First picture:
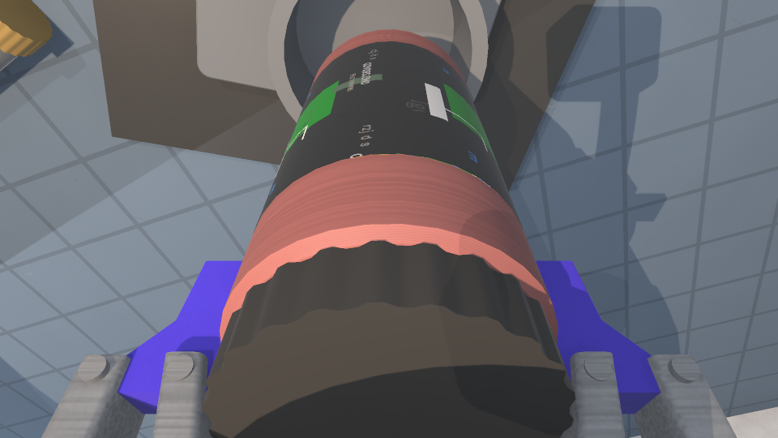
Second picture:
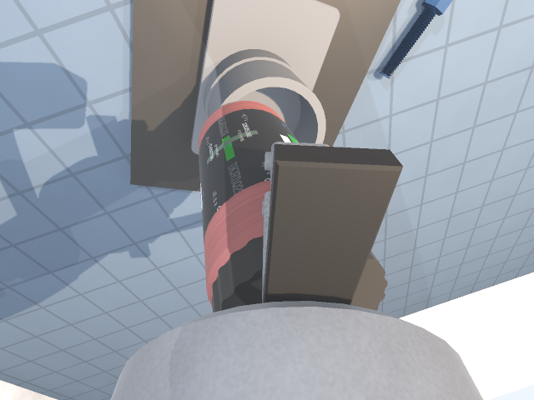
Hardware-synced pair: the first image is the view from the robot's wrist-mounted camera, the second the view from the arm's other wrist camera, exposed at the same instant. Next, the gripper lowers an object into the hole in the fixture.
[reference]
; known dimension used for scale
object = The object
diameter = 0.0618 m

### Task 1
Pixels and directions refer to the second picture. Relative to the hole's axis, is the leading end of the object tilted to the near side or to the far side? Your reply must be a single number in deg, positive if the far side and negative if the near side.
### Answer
3
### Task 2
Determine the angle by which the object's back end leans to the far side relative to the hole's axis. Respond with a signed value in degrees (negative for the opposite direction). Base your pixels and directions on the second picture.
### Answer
-3
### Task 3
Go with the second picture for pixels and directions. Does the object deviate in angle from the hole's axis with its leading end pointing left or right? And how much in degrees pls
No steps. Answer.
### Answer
Left, 1 deg
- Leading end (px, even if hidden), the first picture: (388, 110)
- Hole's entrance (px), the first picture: (378, 62)
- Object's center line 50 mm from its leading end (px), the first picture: (388, 176)
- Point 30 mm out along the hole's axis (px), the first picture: (382, 91)
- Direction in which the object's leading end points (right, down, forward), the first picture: [0.00, -0.59, 0.81]
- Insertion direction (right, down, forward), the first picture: [-0.05, -0.59, 0.81]
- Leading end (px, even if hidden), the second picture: (244, 145)
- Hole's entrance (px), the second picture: (270, 138)
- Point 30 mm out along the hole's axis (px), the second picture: (280, 160)
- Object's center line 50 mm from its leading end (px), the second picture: (258, 184)
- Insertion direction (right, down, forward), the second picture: [-0.21, -0.62, 0.75]
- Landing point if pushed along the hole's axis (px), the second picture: (244, 144)
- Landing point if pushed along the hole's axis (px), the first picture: (388, 108)
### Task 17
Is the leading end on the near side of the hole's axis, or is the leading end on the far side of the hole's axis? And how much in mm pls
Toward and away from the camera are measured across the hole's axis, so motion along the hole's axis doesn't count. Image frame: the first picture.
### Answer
Far side, 18.7 mm
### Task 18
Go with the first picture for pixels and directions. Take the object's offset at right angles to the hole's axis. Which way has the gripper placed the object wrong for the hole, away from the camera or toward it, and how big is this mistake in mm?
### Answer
Away from the camera, 18.7 mm.
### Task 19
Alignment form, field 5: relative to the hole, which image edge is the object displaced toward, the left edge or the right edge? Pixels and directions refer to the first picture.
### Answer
Right edge
